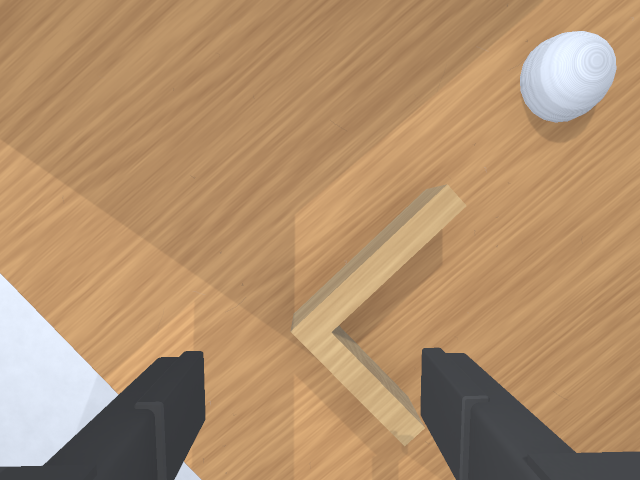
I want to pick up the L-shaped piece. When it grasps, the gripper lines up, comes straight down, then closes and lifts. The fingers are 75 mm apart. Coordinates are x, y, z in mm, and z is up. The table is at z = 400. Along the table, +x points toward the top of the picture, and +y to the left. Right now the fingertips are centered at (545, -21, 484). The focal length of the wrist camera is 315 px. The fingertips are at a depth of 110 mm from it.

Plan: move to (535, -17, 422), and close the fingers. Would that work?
Yes

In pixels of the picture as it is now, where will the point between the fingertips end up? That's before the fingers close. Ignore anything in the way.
(306, 341)

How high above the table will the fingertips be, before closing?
22 mm

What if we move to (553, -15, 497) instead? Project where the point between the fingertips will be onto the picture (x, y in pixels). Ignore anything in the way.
(295, 382)

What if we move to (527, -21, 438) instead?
(313, 369)
